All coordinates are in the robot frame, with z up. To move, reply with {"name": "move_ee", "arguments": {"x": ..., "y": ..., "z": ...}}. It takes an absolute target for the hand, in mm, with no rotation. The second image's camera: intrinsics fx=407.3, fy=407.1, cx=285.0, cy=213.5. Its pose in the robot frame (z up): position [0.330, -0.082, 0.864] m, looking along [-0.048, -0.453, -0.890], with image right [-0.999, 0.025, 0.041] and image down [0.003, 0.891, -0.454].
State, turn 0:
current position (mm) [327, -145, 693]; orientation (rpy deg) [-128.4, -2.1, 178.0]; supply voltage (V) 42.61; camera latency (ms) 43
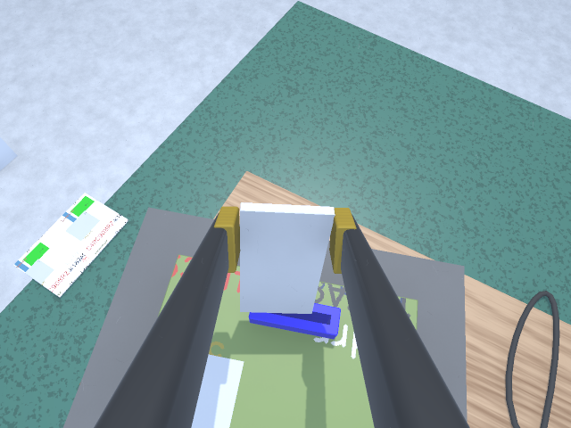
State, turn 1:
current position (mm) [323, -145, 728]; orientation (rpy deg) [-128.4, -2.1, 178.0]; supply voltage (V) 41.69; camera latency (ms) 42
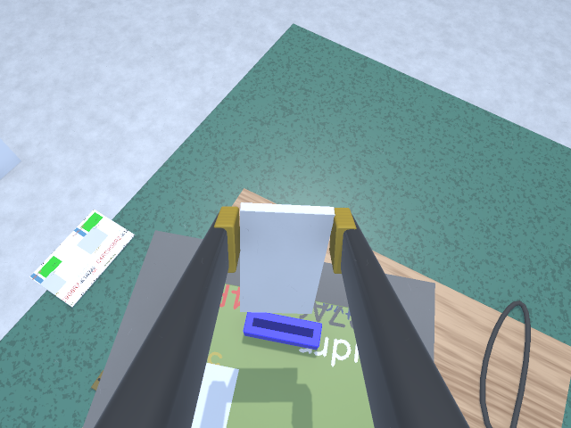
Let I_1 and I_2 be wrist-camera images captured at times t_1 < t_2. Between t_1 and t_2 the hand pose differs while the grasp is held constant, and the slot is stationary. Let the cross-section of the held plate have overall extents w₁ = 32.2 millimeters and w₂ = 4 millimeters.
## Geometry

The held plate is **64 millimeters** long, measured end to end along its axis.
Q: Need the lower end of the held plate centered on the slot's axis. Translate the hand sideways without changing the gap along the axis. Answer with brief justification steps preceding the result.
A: Now at [323, -145, 728]
Move by [-4, 1, 0]
x: 323 - 4 = 319
y: -145 + 1 = -144
z: 728 + 0 = 728
So: {"name": "move_ee", "arguments": {"x": 319, "y": -144, "z": 728}}

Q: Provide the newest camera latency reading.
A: 42 ms

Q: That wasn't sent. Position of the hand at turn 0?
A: [327, -145, 693]

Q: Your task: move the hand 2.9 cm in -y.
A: {"name": "move_ee", "arguments": {"x": 323, "y": -174, "z": 728}}
